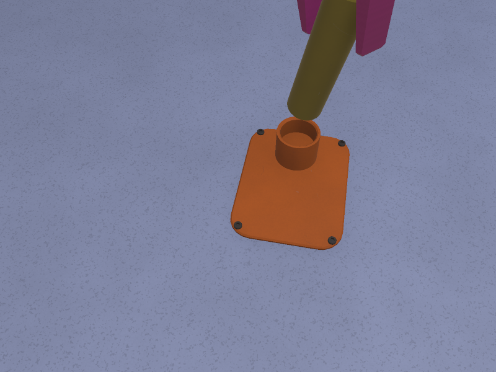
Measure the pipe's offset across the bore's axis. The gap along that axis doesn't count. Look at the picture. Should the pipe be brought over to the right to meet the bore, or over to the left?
left
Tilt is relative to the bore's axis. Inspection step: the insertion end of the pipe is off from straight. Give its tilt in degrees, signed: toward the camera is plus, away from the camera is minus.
-12°
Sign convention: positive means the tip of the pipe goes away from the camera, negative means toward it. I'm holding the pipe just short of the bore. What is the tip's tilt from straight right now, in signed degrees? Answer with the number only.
12
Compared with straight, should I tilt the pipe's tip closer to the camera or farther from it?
Closer to the camera.
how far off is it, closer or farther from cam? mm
closer, 2.0 mm
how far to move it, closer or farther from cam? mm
farther, 2.0 mm
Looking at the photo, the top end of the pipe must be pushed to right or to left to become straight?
left
